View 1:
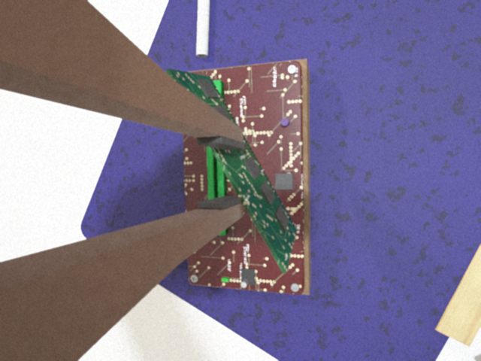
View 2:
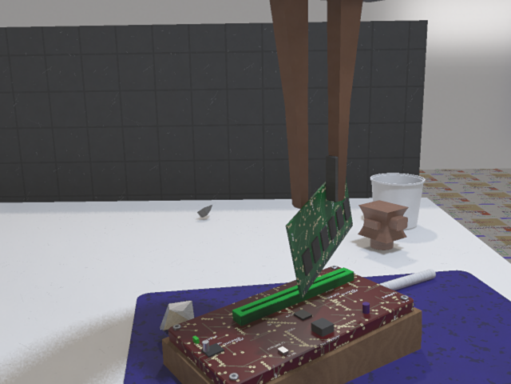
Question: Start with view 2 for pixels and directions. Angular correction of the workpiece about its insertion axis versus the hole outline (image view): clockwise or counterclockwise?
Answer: clockwise
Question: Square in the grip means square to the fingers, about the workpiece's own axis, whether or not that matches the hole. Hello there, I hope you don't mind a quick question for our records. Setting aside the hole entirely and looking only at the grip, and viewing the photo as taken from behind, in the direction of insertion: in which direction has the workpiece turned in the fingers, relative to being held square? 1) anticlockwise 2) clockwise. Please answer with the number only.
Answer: 1
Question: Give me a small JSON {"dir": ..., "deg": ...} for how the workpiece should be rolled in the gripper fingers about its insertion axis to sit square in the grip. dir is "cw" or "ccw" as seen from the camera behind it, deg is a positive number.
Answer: {"dir": "cw", "deg": 27.1}
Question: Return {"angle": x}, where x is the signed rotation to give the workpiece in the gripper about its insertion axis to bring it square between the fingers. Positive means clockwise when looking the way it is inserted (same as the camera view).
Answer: {"angle": 27.1}
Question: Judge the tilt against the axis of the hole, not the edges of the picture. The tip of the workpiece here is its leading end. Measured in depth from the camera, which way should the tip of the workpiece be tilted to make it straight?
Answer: Toward the camera
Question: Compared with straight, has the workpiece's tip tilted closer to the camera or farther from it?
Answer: Farther from the camera.
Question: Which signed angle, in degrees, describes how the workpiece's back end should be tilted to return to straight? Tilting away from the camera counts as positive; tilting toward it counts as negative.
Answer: +6.2°
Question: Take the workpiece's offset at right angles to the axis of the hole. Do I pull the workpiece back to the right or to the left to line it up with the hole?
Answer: left
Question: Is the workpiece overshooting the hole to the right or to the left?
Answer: right
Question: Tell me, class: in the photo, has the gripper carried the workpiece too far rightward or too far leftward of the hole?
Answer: It has carried it too far rightward.
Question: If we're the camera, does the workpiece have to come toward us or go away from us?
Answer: away from us
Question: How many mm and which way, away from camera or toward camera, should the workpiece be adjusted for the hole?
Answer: 25 mm away from the camera.
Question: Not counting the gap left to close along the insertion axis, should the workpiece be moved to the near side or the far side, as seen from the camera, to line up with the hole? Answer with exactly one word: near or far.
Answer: far
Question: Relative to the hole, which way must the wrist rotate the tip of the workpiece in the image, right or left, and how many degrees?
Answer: Left, 6.8 degrees
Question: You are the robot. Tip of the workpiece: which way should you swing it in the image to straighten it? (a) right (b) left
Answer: b
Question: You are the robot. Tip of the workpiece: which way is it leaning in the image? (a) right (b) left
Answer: a
